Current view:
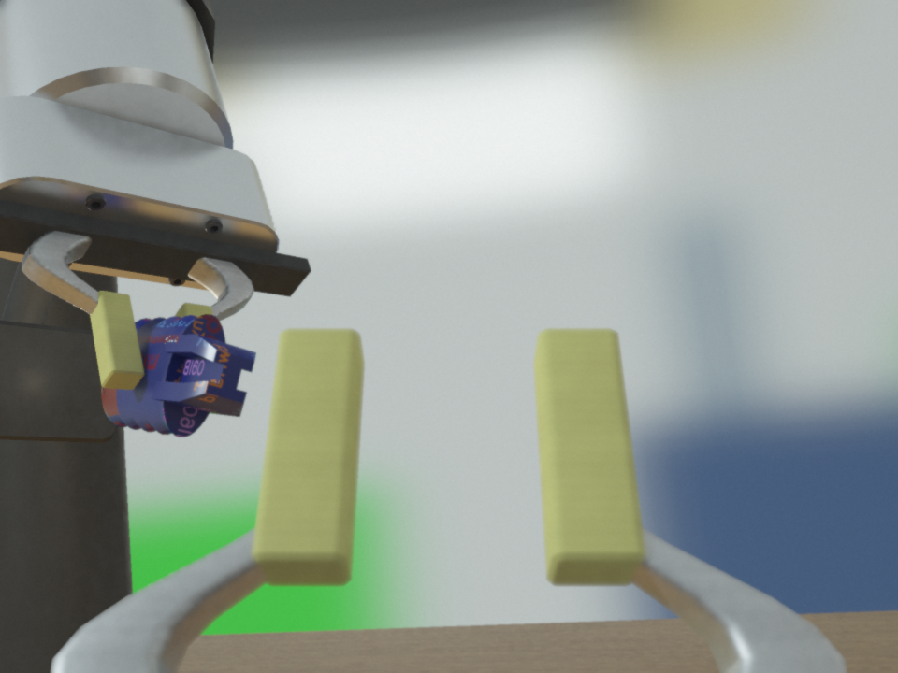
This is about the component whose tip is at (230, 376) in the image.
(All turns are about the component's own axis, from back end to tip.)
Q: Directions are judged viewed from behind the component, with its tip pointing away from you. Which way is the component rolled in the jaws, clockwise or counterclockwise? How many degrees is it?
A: Counterclockwise, 10°
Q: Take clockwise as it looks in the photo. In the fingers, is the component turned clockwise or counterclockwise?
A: Clockwise
